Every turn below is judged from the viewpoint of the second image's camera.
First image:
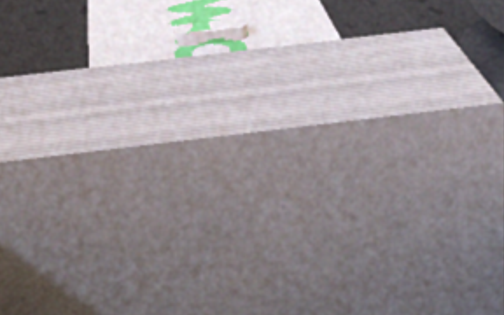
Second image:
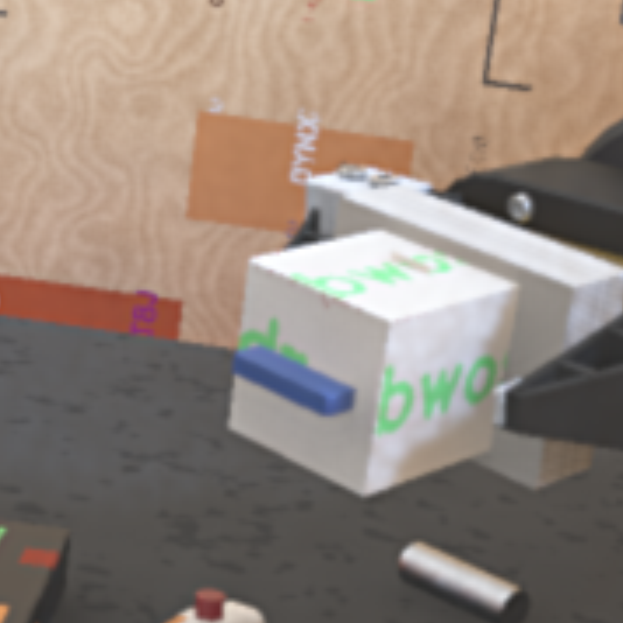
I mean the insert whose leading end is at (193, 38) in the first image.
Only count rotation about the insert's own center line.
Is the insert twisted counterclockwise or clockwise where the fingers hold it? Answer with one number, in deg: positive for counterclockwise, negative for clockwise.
-5

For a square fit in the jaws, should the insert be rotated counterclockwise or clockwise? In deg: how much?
5 deg counterclockwise
